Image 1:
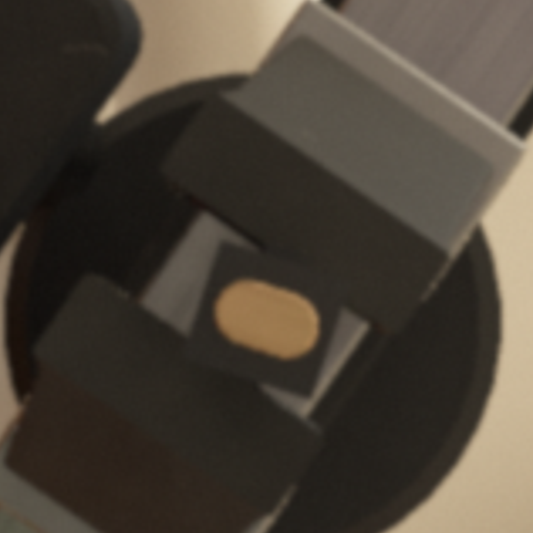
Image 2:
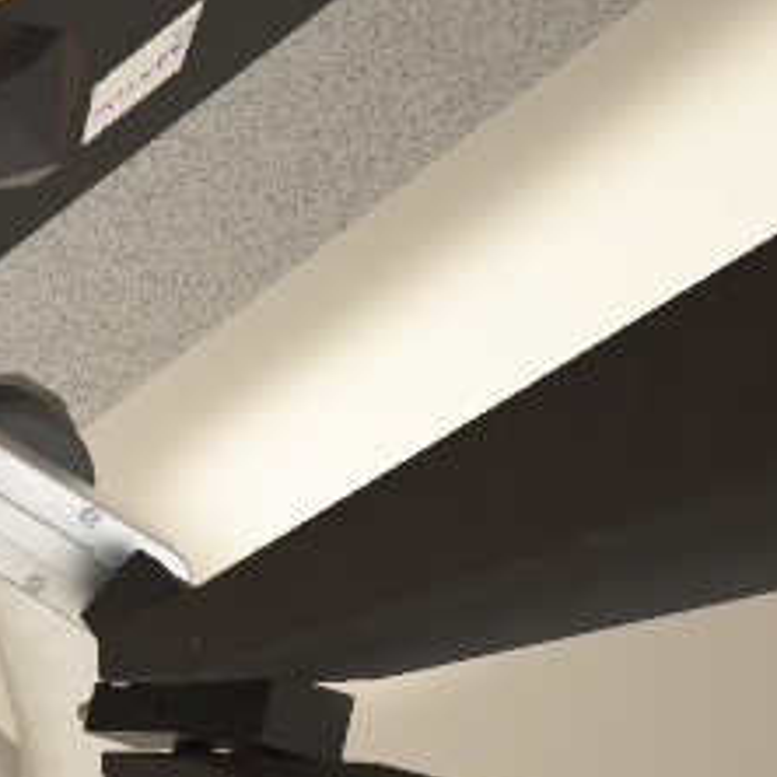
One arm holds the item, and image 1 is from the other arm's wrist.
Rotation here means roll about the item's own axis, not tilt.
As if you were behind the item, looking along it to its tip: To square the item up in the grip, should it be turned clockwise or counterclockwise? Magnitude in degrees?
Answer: 16° counterclockwise

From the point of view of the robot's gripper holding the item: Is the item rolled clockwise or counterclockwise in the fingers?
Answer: clockwise

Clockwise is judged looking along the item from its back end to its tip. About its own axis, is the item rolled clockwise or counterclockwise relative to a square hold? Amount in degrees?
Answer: 16° clockwise

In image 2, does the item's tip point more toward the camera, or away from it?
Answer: away

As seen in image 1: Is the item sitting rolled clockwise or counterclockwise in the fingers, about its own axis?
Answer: counterclockwise
